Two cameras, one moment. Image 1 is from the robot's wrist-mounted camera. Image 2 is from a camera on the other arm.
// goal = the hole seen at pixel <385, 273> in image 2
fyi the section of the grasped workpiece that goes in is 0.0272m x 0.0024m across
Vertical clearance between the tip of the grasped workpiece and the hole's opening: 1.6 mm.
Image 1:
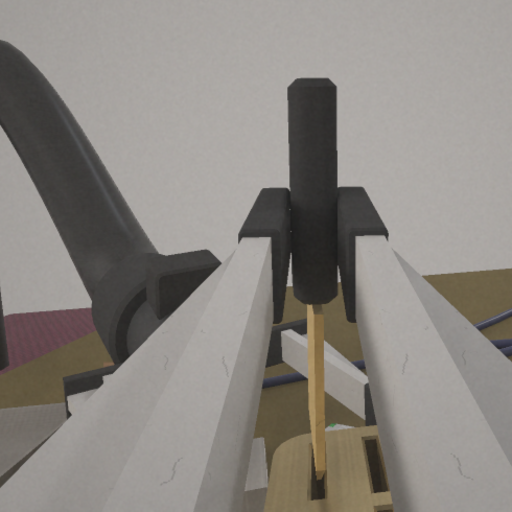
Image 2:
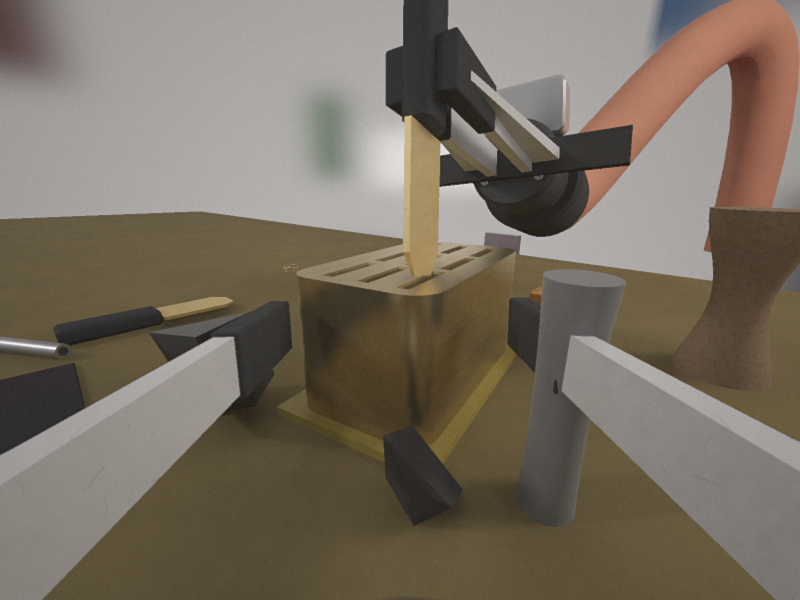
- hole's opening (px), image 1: (374, 461)
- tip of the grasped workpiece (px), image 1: (316, 460)
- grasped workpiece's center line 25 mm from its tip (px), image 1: (315, 382)
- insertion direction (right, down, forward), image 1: [0.12, 0.99, 0.02]
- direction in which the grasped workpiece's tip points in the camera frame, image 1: [0.01, 0.98, 0.20]
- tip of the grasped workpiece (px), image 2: (421, 275)
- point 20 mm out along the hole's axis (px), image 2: (384, 222)
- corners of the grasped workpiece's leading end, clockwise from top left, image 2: (411, 275), (427, 275), (430, 275), (414, 275)
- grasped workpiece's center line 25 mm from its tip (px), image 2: (422, 206)
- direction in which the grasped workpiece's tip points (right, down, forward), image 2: [-0.01, 0.99, 0.11]
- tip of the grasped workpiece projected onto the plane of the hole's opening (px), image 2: (421, 279)
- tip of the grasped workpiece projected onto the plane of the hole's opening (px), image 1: (317, 466)

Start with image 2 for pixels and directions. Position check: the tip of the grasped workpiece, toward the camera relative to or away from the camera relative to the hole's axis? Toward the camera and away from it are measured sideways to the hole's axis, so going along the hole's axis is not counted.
toward

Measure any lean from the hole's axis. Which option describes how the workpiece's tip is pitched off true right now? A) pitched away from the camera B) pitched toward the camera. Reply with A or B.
B

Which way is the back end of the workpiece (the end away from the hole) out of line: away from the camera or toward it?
Away from the camera

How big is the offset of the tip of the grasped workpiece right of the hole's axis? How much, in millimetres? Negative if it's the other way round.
14

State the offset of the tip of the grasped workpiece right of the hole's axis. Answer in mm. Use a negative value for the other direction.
14

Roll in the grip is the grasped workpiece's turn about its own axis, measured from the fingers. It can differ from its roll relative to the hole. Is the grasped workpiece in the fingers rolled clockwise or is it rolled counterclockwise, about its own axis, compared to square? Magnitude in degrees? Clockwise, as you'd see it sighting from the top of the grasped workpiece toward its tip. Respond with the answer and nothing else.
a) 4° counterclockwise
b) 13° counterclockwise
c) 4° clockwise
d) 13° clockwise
a

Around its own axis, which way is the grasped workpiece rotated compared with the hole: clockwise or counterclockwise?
counterclockwise
